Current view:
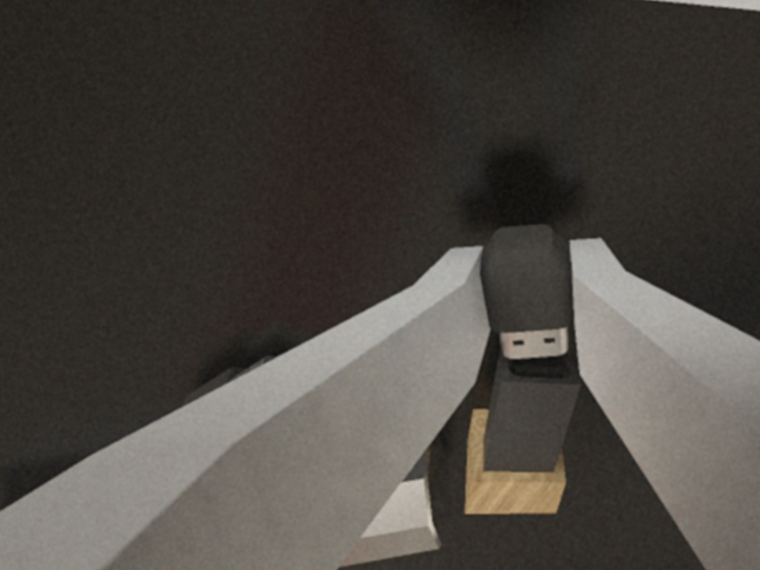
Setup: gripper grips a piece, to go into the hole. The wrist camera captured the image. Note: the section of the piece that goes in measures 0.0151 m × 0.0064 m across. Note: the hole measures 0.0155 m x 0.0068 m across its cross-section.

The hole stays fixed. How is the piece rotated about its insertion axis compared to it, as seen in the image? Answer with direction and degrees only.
clockwise 3.0 degrees
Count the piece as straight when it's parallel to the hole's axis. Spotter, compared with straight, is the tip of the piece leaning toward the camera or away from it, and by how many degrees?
Away from the camera, 6.8°
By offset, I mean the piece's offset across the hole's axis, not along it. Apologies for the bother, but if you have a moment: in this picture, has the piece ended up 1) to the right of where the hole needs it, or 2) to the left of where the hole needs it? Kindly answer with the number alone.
2
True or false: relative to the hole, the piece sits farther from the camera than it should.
False
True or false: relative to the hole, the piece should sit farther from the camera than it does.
True
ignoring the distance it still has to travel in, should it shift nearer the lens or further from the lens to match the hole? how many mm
further from the lens, 3 mm
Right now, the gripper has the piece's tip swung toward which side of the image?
Right
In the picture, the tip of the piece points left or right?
right
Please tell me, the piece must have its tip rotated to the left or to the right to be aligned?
To the left.
